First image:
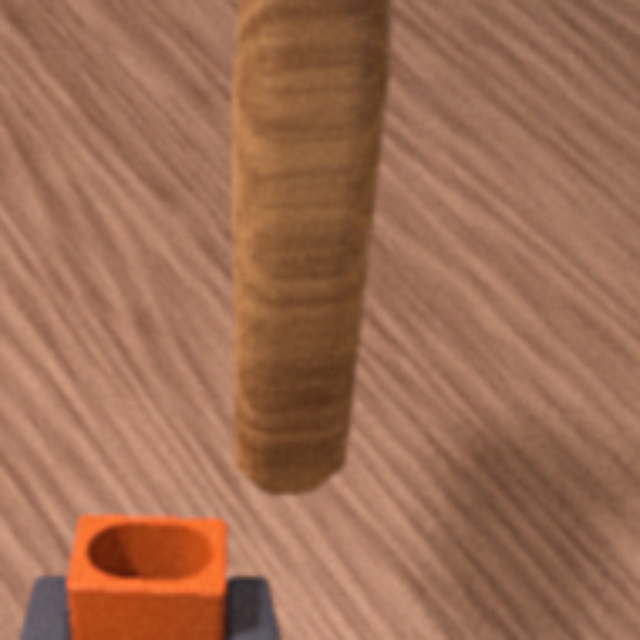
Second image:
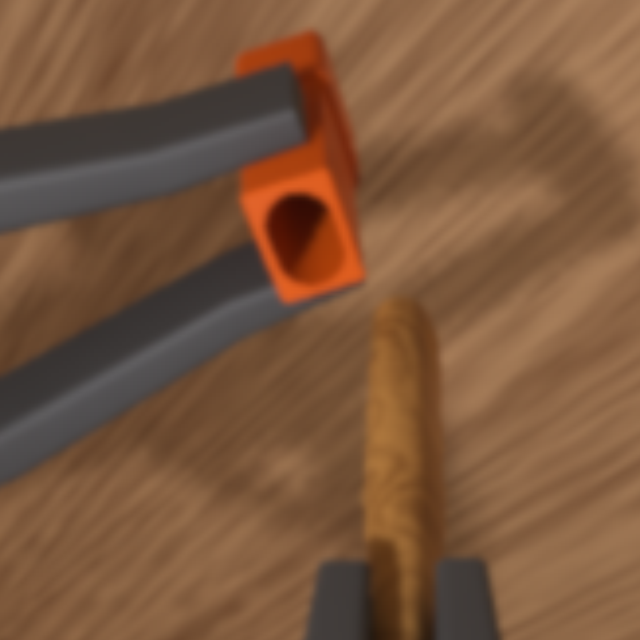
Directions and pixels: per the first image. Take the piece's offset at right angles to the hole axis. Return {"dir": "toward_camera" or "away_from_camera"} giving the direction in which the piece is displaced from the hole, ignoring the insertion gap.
{"dir": "away_from_camera"}
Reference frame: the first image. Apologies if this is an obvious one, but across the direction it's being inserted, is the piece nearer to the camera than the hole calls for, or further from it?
further
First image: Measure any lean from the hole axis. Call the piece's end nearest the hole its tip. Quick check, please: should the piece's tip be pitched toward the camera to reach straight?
Yes
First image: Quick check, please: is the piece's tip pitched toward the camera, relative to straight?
No
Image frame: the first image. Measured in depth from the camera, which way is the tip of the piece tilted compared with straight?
Away from the camera
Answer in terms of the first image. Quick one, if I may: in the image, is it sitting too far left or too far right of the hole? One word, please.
right
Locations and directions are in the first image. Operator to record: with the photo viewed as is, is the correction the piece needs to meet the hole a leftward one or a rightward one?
Leftward
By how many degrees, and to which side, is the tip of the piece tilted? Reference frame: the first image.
3° to the right
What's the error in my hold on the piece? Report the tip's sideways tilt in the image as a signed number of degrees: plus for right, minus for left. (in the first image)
3°
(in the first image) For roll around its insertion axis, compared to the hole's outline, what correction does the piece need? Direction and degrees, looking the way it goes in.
Clockwise 4°
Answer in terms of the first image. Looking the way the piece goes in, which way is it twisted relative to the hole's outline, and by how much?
Counterclockwise, 4°
